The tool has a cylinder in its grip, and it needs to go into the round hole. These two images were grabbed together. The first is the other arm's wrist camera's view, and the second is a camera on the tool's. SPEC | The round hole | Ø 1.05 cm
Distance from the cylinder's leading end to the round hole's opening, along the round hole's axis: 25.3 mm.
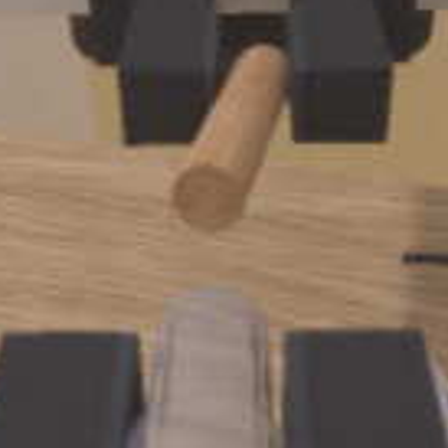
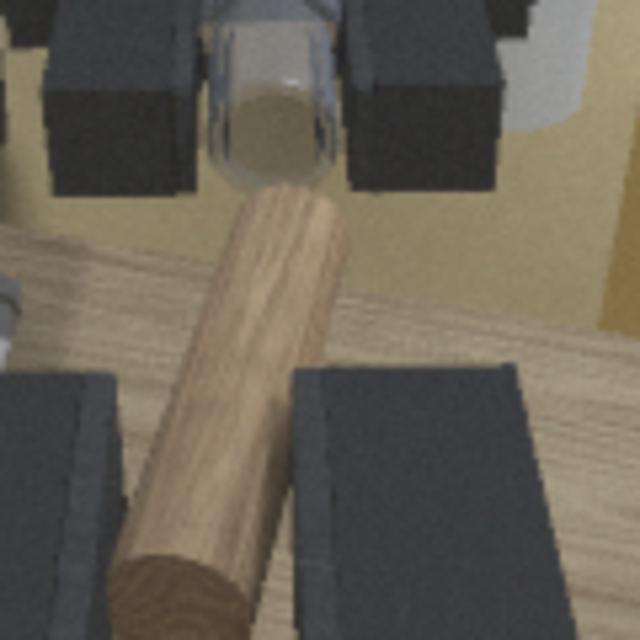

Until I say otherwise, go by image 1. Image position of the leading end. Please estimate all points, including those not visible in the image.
[207, 198]

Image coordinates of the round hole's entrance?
[213, 333]

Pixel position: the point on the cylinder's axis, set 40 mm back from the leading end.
[258, 87]

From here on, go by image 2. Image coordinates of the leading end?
[291, 238]

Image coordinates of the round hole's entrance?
[273, 142]

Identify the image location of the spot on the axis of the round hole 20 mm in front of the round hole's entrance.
[276, 248]

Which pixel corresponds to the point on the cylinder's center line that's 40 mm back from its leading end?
[193, 554]

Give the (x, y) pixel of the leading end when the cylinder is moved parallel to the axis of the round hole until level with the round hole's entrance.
[285, 102]

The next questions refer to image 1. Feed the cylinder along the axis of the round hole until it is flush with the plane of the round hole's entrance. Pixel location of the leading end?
[201, 303]

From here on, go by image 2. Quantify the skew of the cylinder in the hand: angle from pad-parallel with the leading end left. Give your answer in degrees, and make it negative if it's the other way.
-11

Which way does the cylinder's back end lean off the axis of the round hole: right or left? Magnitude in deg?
left, 11°

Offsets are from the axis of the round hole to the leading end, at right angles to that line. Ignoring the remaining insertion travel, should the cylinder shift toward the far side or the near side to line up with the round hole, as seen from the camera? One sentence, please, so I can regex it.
It should shift toward the far side.

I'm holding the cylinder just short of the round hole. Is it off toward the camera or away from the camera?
It's off toward the camera.

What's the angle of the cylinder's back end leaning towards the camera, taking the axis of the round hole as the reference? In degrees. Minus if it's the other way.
0

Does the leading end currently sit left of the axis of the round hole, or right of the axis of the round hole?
right

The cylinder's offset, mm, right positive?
1 mm

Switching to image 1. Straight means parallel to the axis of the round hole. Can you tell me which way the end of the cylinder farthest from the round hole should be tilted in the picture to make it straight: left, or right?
Left
